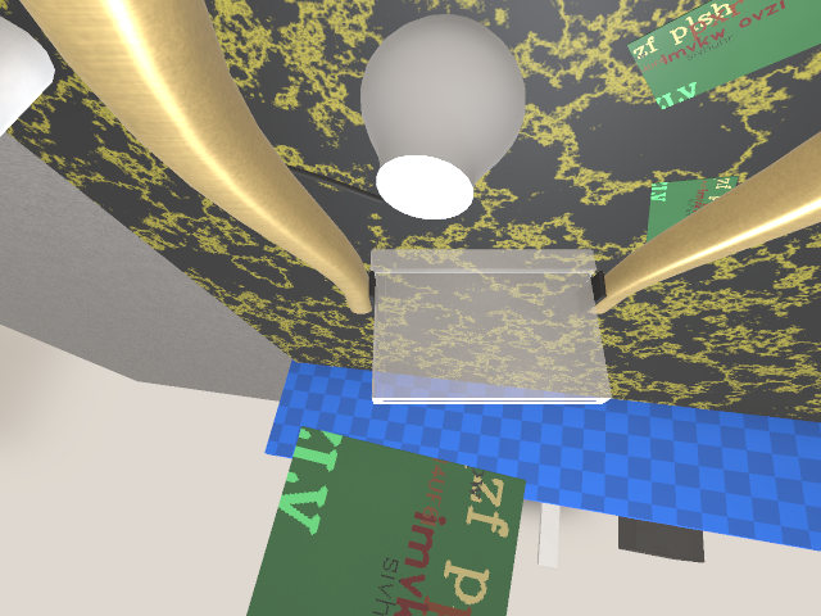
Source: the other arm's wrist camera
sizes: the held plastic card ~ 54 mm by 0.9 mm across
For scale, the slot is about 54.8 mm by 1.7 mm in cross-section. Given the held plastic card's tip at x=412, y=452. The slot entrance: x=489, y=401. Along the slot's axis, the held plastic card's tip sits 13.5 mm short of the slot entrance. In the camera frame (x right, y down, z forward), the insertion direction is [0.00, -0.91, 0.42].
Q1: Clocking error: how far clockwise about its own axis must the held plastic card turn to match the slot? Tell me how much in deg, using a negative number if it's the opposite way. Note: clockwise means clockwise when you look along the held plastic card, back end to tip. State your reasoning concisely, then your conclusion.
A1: Across its tip, its midline runs from x=307, y=427 to x=519, y=478
Matched to the slot, that would run from x=308, y=427 to x=520, y=478
So it's rolled about 1° clockwise
Answer: -1
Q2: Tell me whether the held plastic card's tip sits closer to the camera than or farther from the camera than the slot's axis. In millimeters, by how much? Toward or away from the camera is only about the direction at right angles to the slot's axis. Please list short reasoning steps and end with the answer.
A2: Tip at x=412, y=452, slot at x=489, y=401
Gap along the axis ≈ 13.5 mm
Pushed straight in, it lands at x=412, y=396
Its miss has a component of 6.6 px closer to the camera
Scale that way ≈ 0.98 px/mm
Offset = 6.6 / 0.98 = 6.7 mm
Answer: closer, 6.7 mm
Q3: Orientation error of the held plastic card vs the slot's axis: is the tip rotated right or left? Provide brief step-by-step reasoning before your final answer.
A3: Tip at x=412, y=452
30 mm back along its center line: x=381, y=593
If it were straight, that would be at x=412, y=601
The difference has a component of 32.9 px left
At about 4.67 px/mm, that's 32.9 / 4.67 = 7.0 mm
Its back end leans asin(7.0 / 30) = 13° that way, so its tip points right
Answer: right
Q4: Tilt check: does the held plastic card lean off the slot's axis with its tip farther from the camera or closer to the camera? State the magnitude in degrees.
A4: closer, 6°
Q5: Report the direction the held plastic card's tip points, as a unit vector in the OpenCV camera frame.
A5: [0.23, -0.93, 0.30]
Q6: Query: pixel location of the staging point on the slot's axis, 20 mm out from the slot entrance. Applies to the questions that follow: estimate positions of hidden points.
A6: x=495, y=483
